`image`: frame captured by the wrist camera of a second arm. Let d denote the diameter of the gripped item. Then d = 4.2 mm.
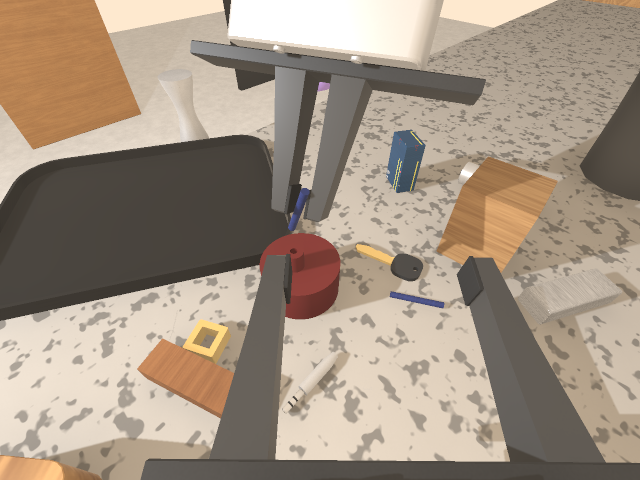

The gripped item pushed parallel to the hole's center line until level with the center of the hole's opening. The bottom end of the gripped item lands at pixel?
[293, 250]
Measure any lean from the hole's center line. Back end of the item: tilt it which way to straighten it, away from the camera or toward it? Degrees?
Away from the camera, 17°
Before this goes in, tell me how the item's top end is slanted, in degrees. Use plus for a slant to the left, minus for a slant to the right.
-13°
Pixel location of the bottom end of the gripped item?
[291, 227]
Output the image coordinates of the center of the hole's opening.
[293, 250]
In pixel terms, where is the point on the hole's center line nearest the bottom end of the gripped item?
[291, 227]
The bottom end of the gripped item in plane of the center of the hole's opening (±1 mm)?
no
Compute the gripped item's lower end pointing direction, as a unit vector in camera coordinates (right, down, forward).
[-0.25, 0.45, 0.86]
